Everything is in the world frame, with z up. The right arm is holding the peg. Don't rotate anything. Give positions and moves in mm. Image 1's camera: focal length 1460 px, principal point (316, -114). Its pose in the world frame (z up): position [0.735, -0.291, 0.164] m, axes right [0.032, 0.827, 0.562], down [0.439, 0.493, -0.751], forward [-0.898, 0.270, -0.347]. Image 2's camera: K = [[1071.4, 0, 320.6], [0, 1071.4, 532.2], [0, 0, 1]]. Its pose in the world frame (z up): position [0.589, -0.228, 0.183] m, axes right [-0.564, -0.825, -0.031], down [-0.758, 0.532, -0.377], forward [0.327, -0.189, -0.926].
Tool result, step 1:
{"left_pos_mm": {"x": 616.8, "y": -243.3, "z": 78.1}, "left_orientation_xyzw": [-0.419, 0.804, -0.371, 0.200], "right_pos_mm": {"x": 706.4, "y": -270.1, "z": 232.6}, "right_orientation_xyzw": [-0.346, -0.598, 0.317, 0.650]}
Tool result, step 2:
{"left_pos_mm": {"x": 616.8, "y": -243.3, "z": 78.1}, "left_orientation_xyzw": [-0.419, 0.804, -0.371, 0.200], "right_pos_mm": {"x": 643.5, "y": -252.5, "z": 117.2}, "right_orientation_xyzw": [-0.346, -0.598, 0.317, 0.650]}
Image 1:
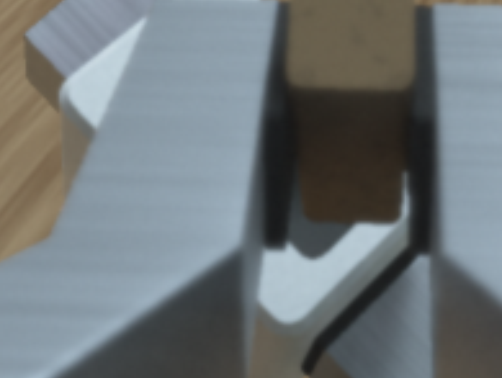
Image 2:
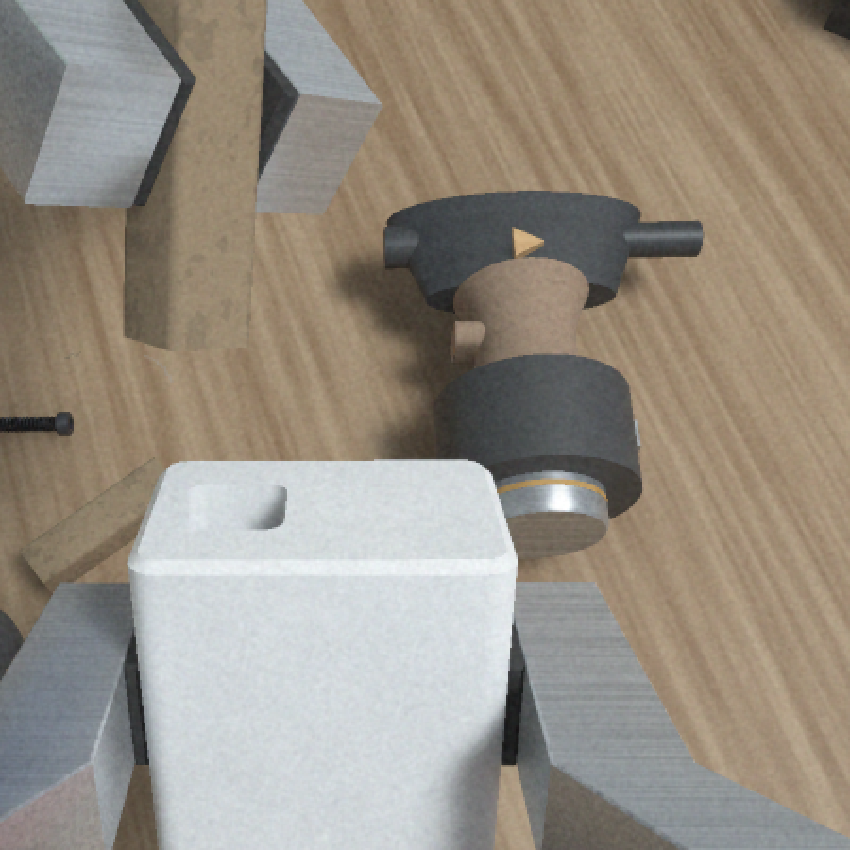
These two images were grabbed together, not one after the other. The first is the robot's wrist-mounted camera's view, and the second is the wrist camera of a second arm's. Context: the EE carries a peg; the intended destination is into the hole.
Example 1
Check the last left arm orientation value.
[-0.419, 0.804, -0.371, 0.200]

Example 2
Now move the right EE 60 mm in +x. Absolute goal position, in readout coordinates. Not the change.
{"x": 703.5, "y": -252.5, "z": 117.2}

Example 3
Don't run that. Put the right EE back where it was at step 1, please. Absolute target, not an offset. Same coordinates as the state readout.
{"x": 706.4, "y": -270.1, "z": 232.6}

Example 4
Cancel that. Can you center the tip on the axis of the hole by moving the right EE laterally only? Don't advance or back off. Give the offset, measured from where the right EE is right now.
{"x": -2.8, "y": -2.3, "z": 0.8}
